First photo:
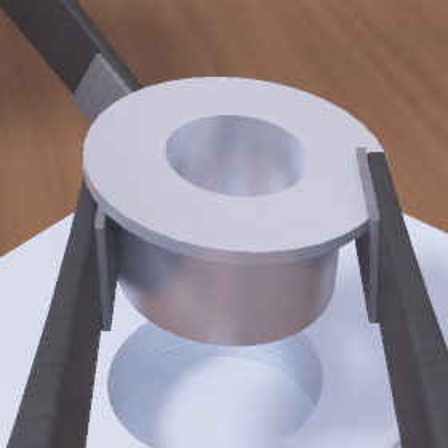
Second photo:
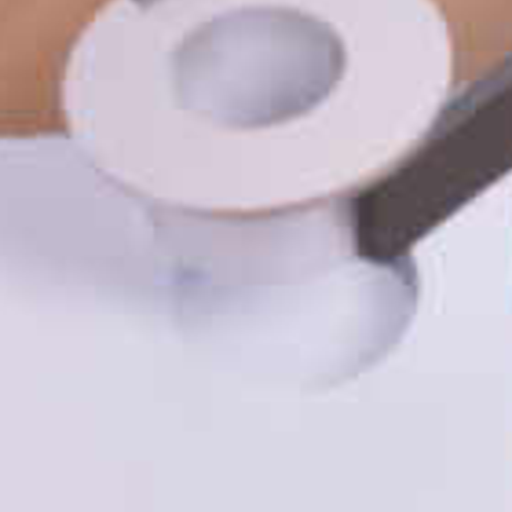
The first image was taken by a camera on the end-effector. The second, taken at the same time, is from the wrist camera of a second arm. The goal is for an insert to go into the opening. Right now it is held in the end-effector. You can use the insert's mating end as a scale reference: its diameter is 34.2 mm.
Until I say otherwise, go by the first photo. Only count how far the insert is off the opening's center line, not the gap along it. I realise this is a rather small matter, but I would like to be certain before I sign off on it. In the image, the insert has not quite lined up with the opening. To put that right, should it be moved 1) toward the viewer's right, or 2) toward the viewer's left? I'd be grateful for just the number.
2
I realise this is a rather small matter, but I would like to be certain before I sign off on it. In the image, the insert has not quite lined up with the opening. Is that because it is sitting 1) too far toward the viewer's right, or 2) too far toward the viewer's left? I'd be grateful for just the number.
1
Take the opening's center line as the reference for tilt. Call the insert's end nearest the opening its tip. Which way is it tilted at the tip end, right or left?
left
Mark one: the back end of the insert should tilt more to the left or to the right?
left
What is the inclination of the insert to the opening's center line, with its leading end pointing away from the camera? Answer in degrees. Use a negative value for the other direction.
0.4
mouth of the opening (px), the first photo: (215, 374)
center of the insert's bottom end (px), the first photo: (225, 267)
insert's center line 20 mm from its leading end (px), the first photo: (237, 156)
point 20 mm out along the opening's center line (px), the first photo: (211, 269)
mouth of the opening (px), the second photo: (294, 283)
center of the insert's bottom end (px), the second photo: (276, 182)
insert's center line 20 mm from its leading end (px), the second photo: (256, 67)
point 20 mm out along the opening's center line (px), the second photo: (287, 193)
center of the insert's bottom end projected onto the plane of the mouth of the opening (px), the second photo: (283, 273)
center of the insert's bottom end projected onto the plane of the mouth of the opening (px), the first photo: (228, 373)
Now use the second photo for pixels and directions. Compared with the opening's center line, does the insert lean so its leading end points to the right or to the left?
right
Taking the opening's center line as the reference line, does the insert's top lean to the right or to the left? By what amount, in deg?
left, 3.8 degrees
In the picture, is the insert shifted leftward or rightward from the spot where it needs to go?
It's shifted leftward.
